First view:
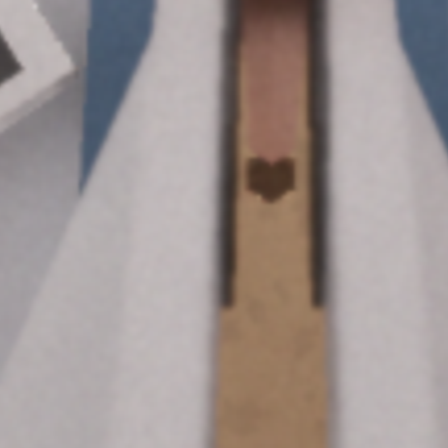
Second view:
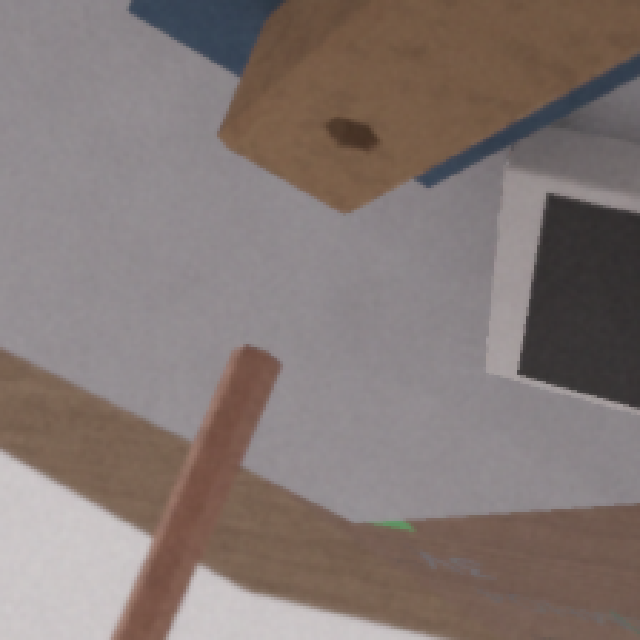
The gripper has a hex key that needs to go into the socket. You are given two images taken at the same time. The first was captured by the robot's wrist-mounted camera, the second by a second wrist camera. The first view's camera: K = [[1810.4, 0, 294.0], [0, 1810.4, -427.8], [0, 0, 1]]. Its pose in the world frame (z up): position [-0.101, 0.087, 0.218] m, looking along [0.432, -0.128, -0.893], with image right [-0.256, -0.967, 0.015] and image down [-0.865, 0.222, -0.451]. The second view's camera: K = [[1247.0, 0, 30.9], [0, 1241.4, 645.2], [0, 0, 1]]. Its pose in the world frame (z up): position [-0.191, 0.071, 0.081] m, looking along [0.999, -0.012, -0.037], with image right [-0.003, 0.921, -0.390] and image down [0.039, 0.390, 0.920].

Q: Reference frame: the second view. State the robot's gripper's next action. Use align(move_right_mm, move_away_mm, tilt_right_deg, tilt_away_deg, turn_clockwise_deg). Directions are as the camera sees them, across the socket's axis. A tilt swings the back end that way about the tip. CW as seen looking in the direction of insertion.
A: align(0.0, 0.0, 0, 0, 0)
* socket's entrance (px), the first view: (271, 174)
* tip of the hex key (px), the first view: (271, 136)
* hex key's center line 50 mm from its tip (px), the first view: (274, 10)
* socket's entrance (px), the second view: (351, 136)
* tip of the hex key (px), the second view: (258, 355)
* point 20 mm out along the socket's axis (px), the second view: (271, 324)
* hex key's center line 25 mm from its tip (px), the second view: (157, 594)
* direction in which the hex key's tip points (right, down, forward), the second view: [0.39, -0.92, 0.04]
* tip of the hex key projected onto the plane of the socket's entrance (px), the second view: (351, 136)
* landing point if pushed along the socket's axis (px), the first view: (271, 174)
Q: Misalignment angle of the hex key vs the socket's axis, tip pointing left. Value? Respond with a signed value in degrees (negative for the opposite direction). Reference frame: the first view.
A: 0
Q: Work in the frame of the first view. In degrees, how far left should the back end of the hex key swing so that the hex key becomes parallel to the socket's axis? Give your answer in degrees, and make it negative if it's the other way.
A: 0
